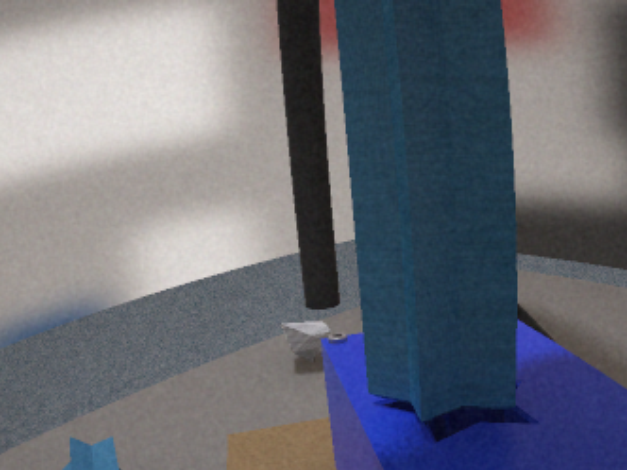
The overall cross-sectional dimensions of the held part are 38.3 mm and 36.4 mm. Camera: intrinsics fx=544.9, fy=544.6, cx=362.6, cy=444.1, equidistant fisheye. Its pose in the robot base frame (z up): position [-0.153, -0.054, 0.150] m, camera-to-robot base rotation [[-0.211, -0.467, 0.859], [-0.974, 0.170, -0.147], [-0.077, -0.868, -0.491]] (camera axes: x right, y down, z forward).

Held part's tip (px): [445, 394]
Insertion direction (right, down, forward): [0.08, 0.87, 0.49]
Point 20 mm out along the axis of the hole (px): [460, 327]
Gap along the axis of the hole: 2.1 mm
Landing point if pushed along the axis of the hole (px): [445, 402]
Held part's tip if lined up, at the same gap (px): [460, 393]
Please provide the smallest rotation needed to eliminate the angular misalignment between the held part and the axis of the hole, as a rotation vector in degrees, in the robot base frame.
[0, -3, 0]
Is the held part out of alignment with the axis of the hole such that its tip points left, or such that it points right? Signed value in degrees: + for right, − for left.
0.6
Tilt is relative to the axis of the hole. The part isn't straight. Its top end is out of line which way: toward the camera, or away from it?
away
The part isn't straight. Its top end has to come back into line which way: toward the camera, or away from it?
toward
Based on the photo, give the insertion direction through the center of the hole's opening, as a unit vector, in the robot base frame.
[0.00, 0.00, -1.00]
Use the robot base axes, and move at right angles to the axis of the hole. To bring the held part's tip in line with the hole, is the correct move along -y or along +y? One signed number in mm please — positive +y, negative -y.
-3.9
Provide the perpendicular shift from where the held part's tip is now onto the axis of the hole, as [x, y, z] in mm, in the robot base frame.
[-0.6, -3.9, 0.0]
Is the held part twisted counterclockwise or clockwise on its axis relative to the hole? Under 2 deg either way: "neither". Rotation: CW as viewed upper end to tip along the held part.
neither
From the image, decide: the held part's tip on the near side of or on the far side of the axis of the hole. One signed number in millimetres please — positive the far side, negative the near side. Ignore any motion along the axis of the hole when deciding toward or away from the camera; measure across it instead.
-0.8
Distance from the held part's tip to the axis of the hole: 3.9 mm
